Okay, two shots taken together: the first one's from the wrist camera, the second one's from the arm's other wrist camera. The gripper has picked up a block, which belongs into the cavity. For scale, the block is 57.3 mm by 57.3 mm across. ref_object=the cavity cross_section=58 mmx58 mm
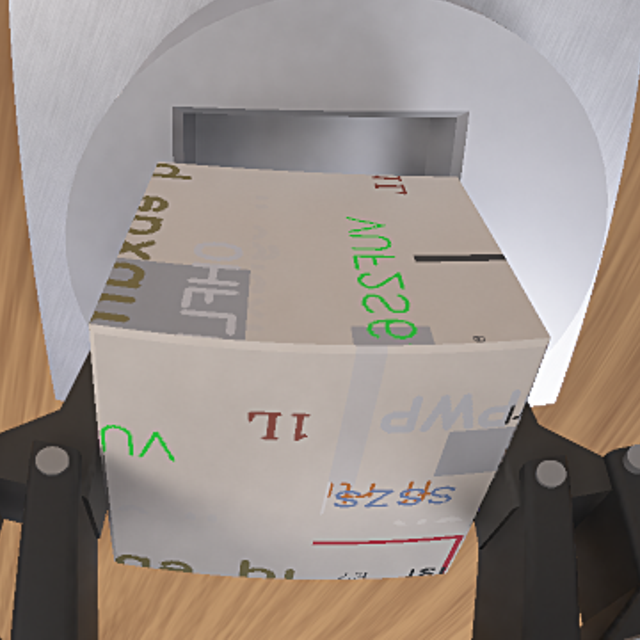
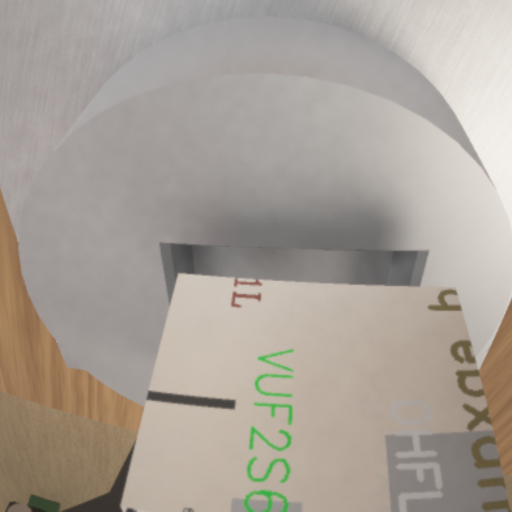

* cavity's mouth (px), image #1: (315, 241)
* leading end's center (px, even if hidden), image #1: (296, 293)
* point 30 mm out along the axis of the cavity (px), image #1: (323, 324)
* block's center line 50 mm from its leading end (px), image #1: (302, 482)
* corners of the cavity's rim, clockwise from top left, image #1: (181, 115), (459, 120), (424, 338), (186, 336)
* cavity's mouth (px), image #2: (289, 335)
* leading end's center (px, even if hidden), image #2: (306, 363)
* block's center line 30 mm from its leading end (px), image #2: (304, 476)
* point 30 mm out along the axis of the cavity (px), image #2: (286, 435)
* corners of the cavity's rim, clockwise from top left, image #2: (168, 249), (419, 256), (381, 395), (191, 389)
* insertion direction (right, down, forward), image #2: [0.08, -0.52, 0.85]
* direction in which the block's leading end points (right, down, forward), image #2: [0.08, -0.52, 0.85]
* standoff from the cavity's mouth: 13.0 mm
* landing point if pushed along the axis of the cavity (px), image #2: (306, 323)
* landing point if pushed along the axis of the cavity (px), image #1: (295, 260)
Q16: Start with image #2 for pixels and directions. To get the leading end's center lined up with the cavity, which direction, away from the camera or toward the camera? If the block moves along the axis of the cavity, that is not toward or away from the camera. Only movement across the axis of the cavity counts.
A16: away
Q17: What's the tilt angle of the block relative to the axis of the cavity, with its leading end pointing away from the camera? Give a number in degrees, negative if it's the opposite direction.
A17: 0
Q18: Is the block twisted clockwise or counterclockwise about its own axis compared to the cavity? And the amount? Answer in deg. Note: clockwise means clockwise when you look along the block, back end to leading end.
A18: clockwise, 2 degrees
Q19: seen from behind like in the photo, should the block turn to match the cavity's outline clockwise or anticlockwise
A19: anticlockwise
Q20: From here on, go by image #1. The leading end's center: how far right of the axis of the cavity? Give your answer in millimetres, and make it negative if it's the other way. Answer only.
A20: -4.6
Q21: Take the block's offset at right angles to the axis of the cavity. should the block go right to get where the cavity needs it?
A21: yes
